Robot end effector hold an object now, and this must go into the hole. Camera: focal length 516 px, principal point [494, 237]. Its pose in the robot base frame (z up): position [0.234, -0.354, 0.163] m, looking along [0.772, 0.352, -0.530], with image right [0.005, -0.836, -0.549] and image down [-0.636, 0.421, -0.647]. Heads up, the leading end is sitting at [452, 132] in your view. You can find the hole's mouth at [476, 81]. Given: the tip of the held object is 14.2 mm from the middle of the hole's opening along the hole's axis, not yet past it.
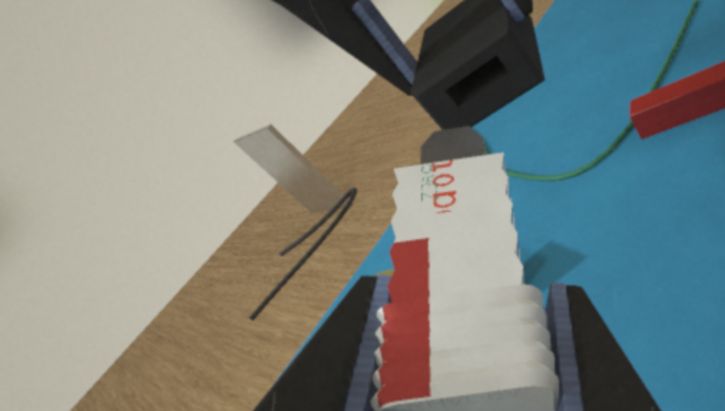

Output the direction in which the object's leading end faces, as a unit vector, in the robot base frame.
[0.98, 0.00, 0.18]
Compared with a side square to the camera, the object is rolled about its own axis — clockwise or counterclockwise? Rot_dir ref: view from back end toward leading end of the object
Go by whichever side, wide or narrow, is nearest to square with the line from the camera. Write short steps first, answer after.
Across its leading end, its midline runs from [434, 134] to [469, 129]
Square to the camera, that would run from [434, 133] to [469, 131]
So it's rolled about 7° counterclockwise
=> Counterclockwise
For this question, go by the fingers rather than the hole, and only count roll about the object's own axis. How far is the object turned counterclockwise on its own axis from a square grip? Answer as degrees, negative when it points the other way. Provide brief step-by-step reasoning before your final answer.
Across its leading end, its midline runs from [434, 134] to [469, 129]
Square in the fingers, that would run from [434, 132] to [469, 132]
So it's rolled about 10° counterclockwise
=> 10
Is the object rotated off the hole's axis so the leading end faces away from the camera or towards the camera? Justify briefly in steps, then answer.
If it were straight, the object would be seen about 30° from end-on
It's seen about 37° from end-on
Its back end leans 37 - 30 = 7° away from the camera, so its leading end points towards the camera
=> Towards
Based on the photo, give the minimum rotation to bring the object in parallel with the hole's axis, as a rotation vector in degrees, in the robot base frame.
[0, 8, 0]
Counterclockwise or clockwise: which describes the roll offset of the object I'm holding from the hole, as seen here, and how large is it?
Clockwise, 28°.
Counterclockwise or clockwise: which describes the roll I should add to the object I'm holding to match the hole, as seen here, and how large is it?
Counterclockwise, 28°.
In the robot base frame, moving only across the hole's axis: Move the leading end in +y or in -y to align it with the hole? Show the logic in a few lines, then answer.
Move right ≈ 4.5 mm, along [0.03, -0.79, -0.61]
Move away from the camera ≈ -4.3 mm, along [0.04, 0.61, -0.79]
y: 4.5 × -0.79 + -4.3 × 0.61 = -6.2 mm
=> -y
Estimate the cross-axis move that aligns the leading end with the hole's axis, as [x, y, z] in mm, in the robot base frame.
[0.0, -6.2, 0.6]
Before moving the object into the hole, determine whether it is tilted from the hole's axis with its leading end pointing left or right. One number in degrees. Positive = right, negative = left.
-5
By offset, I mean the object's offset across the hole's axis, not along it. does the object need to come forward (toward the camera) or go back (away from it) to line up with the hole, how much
forward, 4.3 mm
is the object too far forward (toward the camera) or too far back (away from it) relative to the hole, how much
too far back, 4.3 mm
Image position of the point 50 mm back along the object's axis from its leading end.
[467, 359]
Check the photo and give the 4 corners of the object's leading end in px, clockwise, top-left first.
[434, 131], [469, 126], [470, 133], [435, 138]
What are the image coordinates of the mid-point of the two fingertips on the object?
[471, 294]
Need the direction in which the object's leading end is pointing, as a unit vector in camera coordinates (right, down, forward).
[-0.09, -0.74, 0.66]
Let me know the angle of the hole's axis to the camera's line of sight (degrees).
25 degrees
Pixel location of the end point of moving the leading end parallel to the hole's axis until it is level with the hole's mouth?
[454, 99]
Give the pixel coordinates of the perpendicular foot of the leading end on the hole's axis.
[476, 114]
